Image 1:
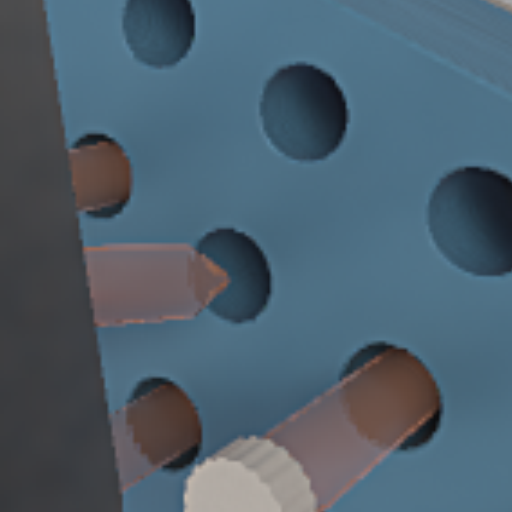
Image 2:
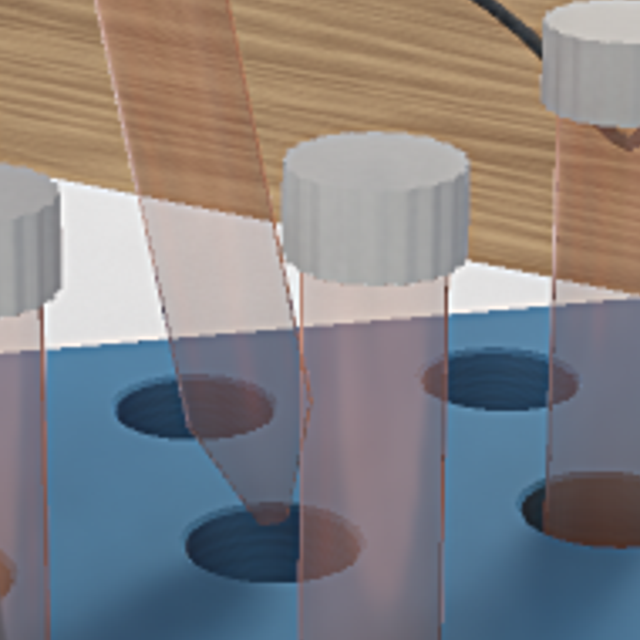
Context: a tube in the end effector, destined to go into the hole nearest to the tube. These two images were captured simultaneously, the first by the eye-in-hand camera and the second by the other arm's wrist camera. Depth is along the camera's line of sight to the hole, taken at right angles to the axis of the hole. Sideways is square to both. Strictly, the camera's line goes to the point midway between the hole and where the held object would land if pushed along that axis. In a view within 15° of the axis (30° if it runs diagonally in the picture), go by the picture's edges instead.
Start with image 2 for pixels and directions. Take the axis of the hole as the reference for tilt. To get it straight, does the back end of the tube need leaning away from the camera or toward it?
Toward the camera
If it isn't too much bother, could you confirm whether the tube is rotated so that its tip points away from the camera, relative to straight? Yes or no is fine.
No
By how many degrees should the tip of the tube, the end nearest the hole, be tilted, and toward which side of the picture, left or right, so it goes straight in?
11° to the left
